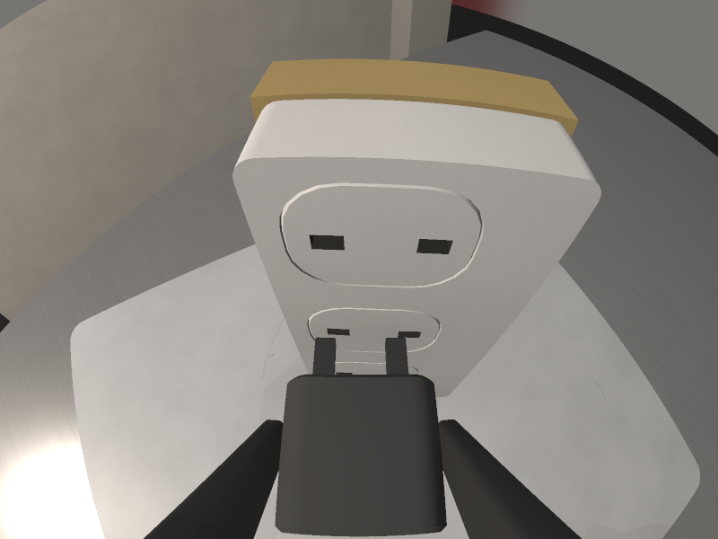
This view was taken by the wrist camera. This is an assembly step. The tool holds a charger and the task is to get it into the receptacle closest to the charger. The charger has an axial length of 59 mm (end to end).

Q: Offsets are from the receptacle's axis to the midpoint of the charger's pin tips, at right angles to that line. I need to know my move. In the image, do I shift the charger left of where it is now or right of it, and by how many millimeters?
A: Right of it, 4 mm
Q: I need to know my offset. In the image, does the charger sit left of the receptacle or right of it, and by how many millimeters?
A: Left of it, 4 mm
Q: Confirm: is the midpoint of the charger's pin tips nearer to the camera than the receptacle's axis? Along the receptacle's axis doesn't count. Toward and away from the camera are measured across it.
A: no
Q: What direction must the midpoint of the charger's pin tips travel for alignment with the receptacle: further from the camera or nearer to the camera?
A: nearer
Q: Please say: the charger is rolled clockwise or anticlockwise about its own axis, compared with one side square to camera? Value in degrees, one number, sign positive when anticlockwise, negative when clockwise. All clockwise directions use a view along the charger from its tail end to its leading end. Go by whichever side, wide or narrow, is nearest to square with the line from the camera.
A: 0
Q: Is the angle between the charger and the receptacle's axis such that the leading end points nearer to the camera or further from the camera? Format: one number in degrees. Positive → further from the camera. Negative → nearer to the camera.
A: 8
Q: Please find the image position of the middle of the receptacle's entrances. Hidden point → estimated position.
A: (373, 333)
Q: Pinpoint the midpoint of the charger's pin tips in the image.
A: (360, 340)
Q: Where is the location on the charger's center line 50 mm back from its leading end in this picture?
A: (360, 502)
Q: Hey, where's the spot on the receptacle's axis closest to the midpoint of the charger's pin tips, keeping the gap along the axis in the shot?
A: (373, 336)
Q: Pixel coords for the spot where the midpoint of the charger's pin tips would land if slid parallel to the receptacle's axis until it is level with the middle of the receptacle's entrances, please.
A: (360, 337)
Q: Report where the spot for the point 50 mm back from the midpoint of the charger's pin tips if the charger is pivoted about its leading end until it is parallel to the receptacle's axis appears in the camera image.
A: (352, 502)
